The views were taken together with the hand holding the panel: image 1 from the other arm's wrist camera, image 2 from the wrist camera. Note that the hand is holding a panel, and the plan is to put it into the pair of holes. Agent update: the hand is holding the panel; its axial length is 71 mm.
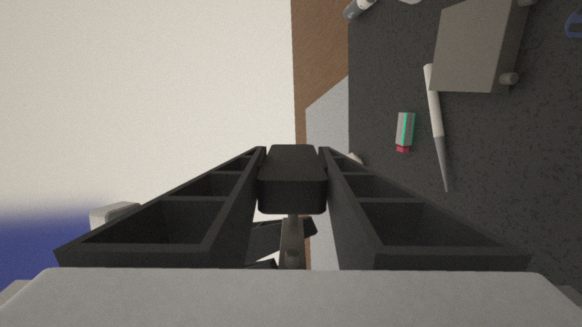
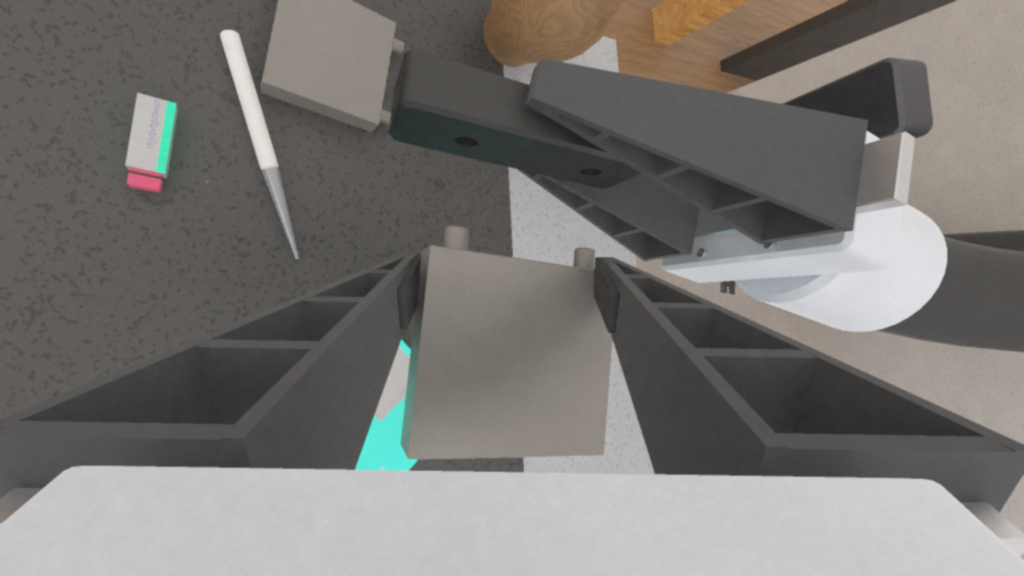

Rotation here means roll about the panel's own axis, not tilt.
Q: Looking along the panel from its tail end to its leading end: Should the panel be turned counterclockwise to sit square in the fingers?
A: Yes
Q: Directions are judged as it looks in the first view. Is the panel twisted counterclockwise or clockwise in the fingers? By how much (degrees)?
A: 21 degrees counterclockwise
